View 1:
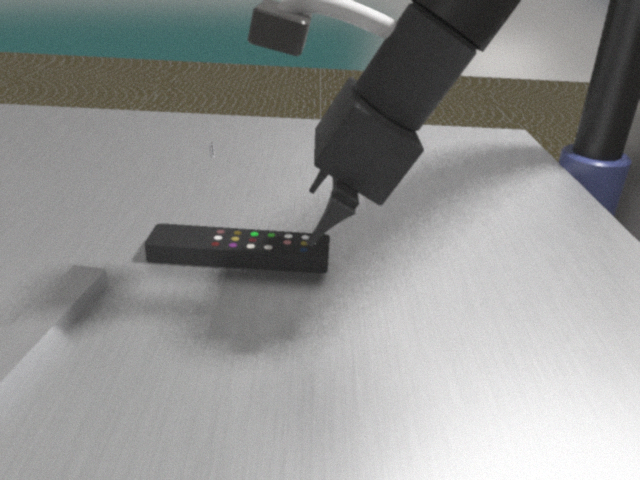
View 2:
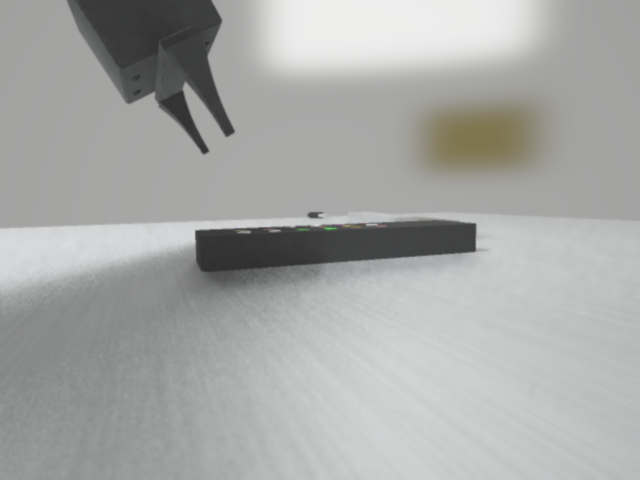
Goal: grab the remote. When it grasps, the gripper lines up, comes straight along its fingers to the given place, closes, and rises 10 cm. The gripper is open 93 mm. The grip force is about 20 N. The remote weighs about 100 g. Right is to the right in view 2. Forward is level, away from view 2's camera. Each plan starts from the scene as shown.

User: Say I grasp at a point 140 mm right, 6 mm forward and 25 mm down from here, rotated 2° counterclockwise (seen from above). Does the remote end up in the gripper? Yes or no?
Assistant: No

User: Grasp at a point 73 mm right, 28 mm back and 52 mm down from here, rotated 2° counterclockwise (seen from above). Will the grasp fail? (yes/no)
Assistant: no

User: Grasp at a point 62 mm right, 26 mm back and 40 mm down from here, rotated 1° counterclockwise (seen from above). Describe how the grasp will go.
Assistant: The fingers miss it, and close on air.

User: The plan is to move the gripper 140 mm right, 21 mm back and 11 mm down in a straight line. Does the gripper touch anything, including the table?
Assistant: No

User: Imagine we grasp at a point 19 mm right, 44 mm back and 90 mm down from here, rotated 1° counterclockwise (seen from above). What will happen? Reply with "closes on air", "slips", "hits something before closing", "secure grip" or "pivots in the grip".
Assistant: hits something before closing
